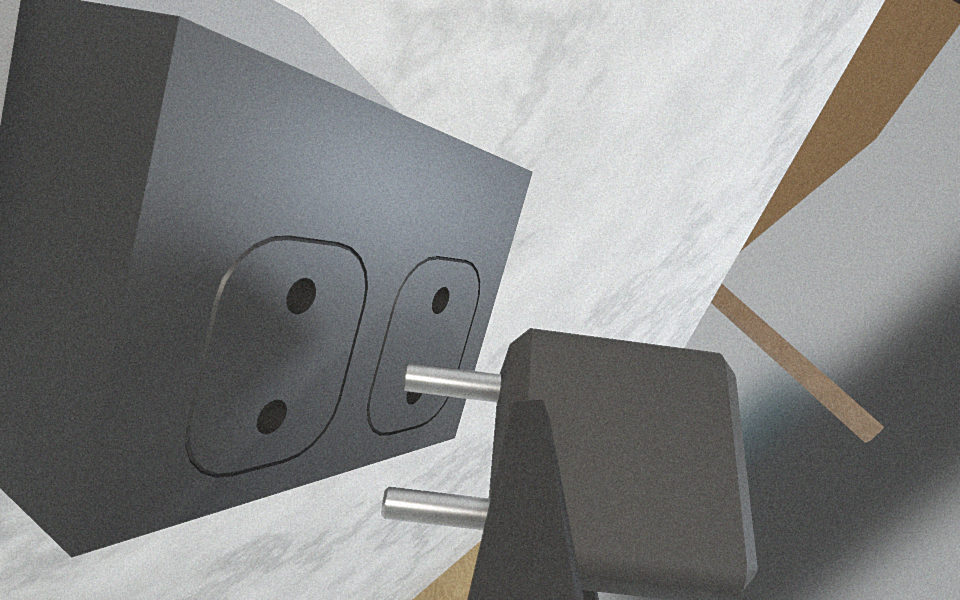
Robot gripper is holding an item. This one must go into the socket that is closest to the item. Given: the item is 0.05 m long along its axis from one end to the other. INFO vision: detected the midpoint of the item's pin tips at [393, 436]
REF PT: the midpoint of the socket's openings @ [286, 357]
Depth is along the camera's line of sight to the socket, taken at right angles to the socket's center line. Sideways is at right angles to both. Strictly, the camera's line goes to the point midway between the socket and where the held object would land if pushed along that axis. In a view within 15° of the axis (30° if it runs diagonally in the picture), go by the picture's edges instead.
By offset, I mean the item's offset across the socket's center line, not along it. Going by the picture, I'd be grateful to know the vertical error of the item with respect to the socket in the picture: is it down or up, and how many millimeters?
Down, 2.7 mm
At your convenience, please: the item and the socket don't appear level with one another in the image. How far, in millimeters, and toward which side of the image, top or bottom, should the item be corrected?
Toward the top, 2.7 mm
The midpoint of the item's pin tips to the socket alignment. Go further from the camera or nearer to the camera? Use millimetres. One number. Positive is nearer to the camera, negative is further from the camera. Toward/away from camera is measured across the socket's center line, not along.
9.1
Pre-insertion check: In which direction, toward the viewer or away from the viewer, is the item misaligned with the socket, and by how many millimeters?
Away from the viewer, 9.1 mm
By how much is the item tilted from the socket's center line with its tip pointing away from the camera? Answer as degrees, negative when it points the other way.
-28
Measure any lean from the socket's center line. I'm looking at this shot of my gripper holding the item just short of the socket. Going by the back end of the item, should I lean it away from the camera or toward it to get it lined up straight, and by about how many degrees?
Toward the camera, 28°
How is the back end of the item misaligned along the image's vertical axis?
Tilted up
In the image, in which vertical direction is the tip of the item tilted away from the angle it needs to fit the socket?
Down
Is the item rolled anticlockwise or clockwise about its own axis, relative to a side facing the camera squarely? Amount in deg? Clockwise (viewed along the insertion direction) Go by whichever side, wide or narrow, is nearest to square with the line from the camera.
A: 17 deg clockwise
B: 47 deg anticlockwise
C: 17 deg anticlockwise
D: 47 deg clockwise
A
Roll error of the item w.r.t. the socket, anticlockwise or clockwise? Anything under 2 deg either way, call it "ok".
clockwise
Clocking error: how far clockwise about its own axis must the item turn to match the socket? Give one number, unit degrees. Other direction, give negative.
-36
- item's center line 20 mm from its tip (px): [528, 452]
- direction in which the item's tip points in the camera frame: [-0.99, -0.13, -0.05]
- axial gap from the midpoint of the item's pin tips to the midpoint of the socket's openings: 17.2 mm
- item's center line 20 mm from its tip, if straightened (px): [509, 498]
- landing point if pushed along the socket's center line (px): [312, 391]
